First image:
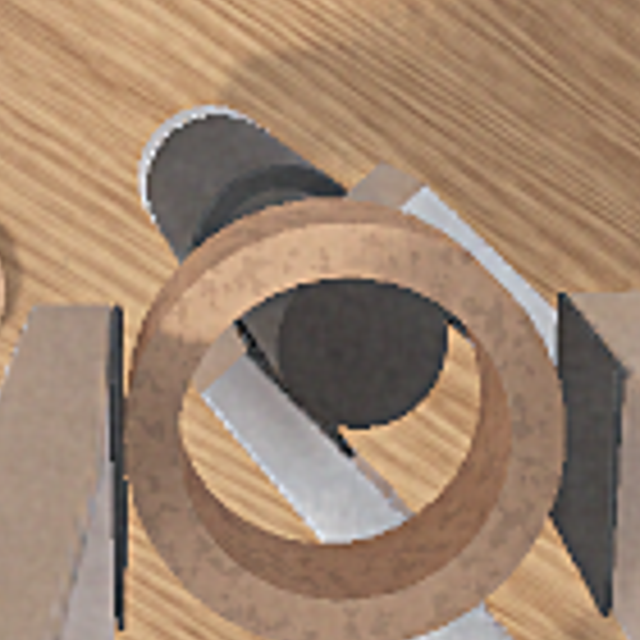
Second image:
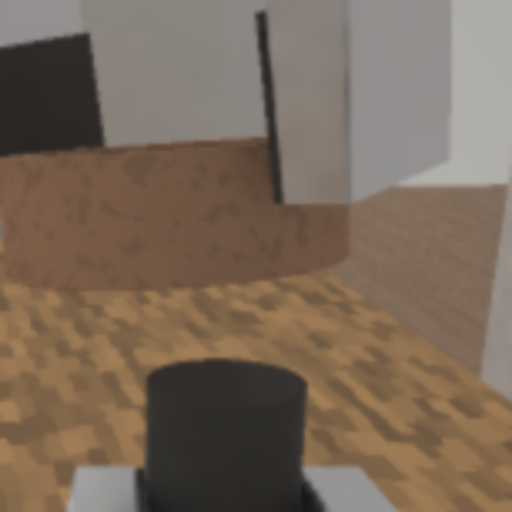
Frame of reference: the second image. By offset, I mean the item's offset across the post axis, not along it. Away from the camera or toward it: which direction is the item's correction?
Toward the camera.

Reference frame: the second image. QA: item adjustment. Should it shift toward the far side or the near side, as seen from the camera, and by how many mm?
Near side, 2.4 mm

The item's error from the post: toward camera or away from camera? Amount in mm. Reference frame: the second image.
Away from camera, 2.4 mm.

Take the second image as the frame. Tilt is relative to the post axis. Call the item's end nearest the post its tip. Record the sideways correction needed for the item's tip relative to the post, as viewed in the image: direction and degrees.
Left, 4.7°

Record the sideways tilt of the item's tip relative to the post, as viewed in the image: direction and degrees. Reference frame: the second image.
Right, 4.7°

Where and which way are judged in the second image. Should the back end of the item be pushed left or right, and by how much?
Right, 4.7°

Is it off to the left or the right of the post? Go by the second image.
left

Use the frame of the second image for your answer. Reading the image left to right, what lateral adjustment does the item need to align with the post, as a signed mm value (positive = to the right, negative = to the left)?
+5.6 mm

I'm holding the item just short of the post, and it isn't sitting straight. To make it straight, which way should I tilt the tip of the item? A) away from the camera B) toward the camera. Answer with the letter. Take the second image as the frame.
A

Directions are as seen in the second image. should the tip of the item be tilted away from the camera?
yes

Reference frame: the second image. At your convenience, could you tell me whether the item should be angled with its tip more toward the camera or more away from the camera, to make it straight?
Away
